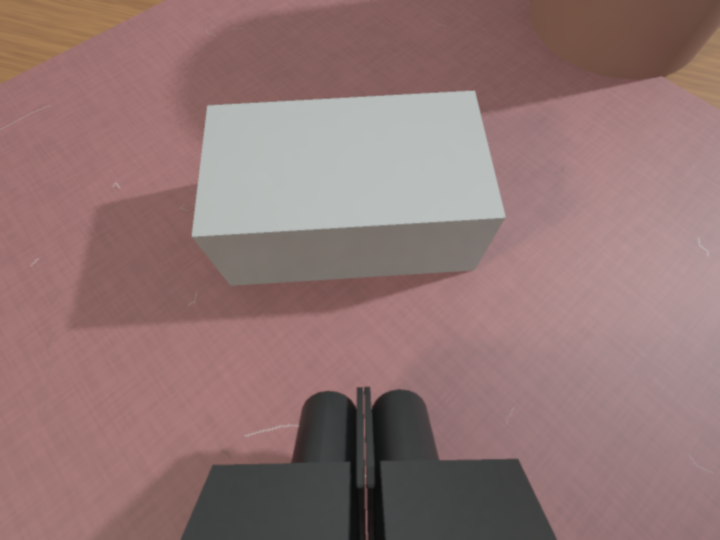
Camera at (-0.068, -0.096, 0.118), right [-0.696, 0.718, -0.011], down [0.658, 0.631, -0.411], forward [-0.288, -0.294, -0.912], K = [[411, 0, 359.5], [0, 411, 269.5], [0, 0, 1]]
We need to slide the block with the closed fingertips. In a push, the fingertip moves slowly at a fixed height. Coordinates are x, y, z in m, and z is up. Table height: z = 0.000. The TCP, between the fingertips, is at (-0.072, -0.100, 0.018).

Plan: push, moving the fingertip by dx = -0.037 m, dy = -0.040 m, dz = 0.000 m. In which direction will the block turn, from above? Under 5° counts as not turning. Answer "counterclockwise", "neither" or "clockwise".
neither
